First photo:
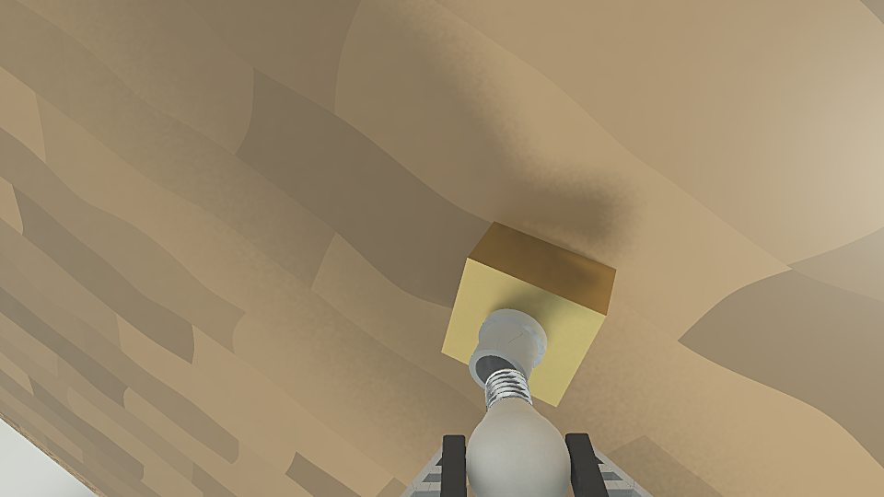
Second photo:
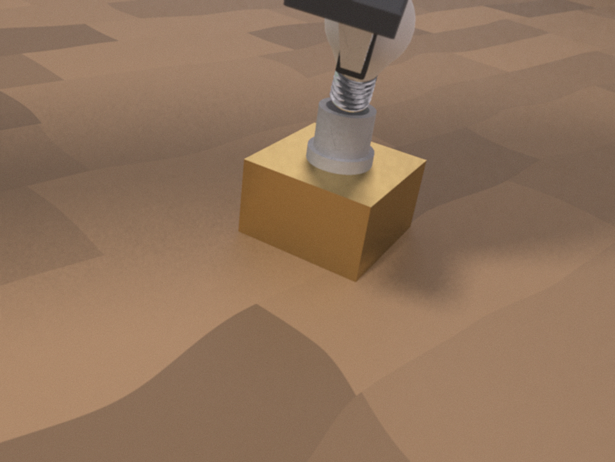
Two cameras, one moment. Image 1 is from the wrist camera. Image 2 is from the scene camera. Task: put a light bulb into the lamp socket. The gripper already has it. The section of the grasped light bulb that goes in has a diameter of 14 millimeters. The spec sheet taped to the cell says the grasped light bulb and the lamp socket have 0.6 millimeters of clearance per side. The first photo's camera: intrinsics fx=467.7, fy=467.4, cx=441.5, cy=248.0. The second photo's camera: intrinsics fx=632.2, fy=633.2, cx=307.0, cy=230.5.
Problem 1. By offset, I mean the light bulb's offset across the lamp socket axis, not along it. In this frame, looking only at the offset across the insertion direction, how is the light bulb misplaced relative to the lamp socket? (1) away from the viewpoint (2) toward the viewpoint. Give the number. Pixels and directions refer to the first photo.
2
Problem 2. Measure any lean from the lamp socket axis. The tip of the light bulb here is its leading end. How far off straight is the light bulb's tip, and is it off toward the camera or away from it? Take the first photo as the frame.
14°, away from the camera
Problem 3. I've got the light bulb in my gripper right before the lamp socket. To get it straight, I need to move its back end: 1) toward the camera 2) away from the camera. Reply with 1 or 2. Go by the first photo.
2
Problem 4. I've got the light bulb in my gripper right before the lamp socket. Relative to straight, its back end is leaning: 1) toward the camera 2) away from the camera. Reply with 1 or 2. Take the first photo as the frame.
1
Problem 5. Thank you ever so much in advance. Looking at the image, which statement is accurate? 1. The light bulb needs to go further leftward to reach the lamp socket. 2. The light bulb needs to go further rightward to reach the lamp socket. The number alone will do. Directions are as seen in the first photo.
1
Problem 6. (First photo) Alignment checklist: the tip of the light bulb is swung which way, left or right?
left
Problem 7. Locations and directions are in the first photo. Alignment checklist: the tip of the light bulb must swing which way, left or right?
right
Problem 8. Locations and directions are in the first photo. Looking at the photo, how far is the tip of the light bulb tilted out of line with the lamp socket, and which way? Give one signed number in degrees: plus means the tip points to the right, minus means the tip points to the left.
-19°
